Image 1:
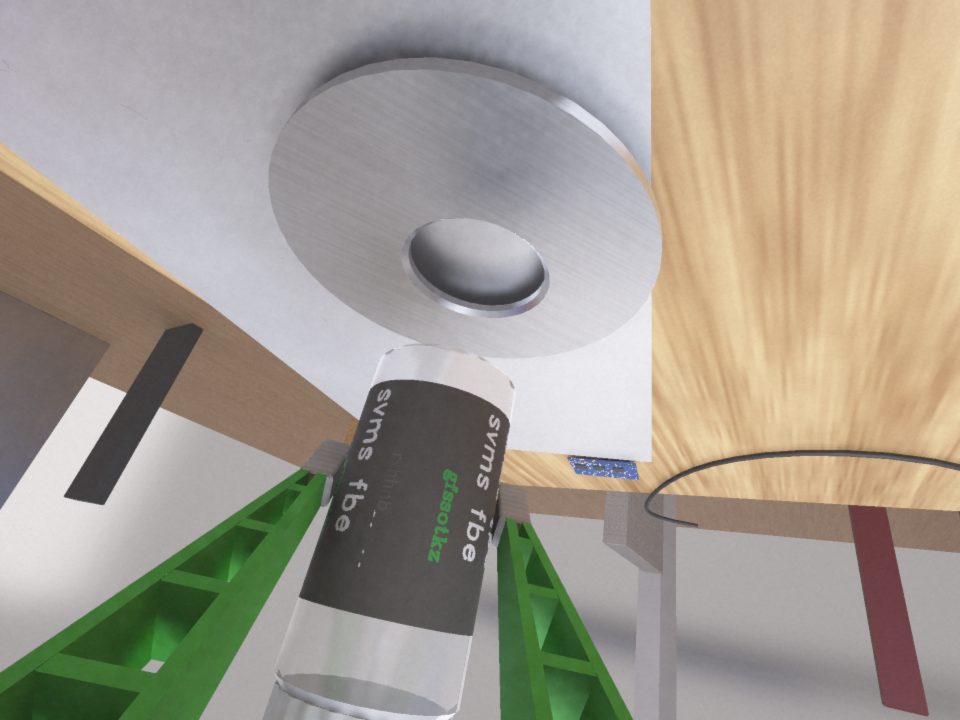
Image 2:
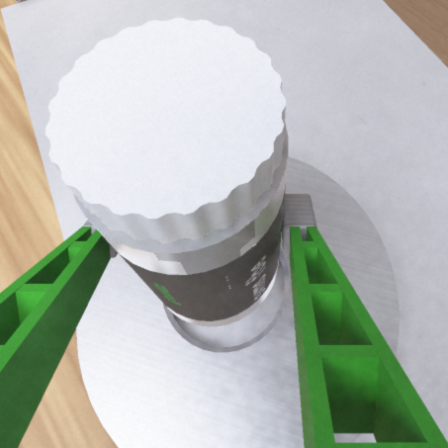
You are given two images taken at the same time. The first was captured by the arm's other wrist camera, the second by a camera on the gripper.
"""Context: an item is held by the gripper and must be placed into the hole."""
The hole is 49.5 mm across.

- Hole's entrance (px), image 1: [474, 274]
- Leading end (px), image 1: [448, 376]
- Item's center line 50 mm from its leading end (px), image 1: [404, 547]
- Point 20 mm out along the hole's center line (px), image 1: [462, 321]
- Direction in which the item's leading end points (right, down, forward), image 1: [0.20, -0.86, 0.46]
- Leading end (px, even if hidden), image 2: [215, 258]
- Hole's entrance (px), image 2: [225, 279]
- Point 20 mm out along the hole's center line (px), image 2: [221, 266]
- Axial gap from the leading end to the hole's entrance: 42 mm
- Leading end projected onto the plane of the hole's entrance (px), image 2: [224, 286]
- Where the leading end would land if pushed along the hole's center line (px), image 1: [476, 269]
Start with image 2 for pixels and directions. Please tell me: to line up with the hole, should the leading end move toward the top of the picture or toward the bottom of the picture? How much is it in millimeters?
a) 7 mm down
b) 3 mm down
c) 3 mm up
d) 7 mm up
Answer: c
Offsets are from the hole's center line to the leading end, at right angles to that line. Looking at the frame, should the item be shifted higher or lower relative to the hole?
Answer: Higher
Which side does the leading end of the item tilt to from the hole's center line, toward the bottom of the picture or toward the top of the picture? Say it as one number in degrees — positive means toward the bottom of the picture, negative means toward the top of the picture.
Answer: 0
